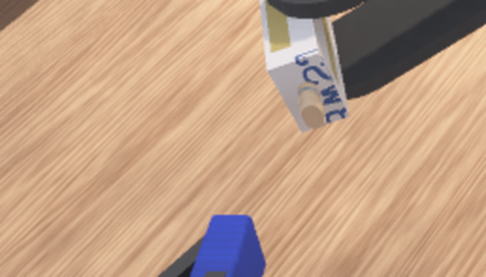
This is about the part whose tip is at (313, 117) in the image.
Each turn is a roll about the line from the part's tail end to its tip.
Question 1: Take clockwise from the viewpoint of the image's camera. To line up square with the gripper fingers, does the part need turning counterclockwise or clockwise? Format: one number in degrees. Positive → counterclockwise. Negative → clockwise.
-7

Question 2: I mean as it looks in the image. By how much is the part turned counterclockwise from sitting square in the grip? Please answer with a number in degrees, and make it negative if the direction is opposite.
7
